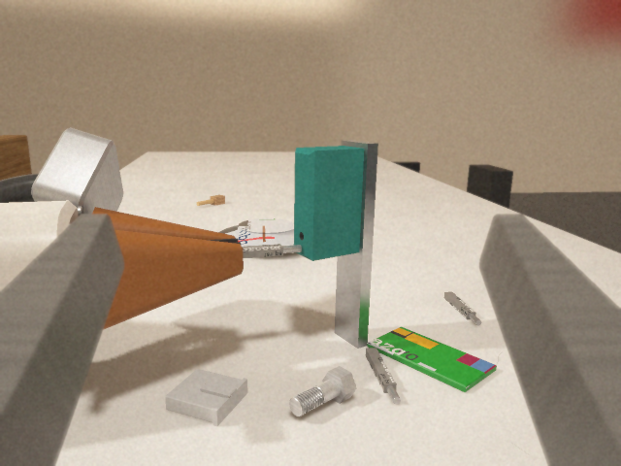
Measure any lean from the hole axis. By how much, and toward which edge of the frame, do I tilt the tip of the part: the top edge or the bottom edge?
5° toward the top edge

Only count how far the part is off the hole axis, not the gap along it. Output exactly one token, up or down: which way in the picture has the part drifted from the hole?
down

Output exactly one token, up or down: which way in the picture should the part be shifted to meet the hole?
up

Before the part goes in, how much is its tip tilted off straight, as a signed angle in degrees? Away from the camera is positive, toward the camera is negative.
-13°

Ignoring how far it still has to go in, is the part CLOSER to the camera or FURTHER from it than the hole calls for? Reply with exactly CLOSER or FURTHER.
FURTHER

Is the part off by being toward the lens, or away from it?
Away from the lens, 1.7 mm.
